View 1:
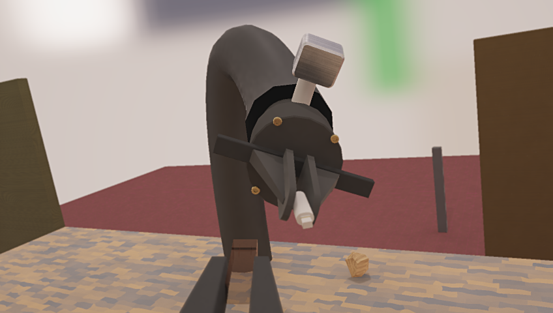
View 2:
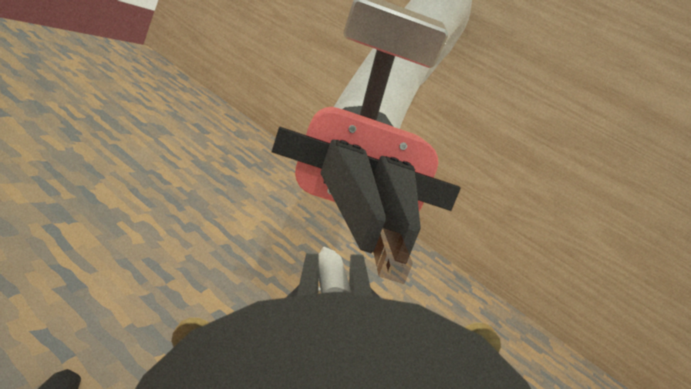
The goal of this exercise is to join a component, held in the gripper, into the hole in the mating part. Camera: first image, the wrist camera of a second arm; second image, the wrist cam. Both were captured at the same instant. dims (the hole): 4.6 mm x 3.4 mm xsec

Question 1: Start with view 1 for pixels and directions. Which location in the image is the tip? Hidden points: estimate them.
(307, 225)
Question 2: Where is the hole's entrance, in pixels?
(245, 247)
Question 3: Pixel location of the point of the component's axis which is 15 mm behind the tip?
(301, 208)
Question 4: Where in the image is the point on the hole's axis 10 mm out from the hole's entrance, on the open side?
(247, 234)
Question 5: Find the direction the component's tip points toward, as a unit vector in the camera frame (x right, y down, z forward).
[0.11, 0.33, -0.94]
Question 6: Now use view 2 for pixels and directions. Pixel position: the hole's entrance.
(395, 270)
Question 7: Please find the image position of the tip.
(327, 253)
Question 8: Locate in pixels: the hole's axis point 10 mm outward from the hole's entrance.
(400, 284)
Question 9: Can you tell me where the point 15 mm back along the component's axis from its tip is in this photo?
(332, 276)
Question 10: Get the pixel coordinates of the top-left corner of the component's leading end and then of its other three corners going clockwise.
(323, 246), (335, 251), (331, 260), (318, 254)
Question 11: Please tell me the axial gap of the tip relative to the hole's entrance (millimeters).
11.9
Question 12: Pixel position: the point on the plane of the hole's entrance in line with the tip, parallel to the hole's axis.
(327, 238)
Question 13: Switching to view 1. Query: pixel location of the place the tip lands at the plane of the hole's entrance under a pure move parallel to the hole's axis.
(309, 239)
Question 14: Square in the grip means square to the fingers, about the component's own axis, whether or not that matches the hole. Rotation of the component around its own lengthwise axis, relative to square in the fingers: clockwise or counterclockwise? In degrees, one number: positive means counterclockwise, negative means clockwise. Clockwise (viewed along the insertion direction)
-25
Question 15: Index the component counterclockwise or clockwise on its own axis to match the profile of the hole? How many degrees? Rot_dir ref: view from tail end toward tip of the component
8° counterclockwise
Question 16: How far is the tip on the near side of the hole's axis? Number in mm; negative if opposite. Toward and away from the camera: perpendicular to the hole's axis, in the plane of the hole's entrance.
+3.3
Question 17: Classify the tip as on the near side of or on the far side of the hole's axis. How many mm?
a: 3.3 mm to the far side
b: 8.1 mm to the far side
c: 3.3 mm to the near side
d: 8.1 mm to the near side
c
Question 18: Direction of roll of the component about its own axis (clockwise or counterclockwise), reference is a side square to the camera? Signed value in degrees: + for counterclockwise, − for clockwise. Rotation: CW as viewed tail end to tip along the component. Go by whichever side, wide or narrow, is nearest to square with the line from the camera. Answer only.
+12
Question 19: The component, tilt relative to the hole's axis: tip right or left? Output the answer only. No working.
Right
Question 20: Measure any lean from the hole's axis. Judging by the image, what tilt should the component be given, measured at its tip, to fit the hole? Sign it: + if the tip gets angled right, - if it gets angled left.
-6°
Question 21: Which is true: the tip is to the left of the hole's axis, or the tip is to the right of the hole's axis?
Right
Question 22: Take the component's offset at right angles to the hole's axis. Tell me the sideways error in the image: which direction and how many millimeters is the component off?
Right, 24.4 mm
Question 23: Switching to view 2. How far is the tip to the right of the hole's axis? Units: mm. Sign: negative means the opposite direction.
-20.0
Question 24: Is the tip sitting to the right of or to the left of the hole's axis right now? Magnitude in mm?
20.0 mm left
